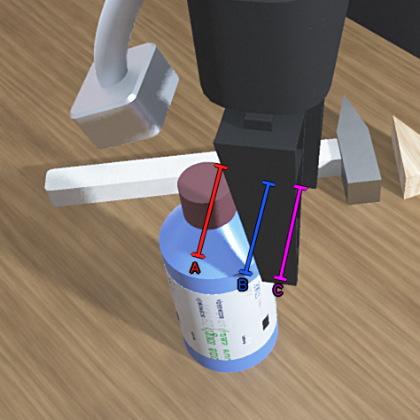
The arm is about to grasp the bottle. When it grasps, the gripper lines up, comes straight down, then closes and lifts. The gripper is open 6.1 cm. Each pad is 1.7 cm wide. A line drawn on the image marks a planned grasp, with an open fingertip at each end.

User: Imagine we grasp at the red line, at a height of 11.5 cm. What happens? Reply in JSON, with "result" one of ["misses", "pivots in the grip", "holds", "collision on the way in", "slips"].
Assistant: {"result": "holds"}
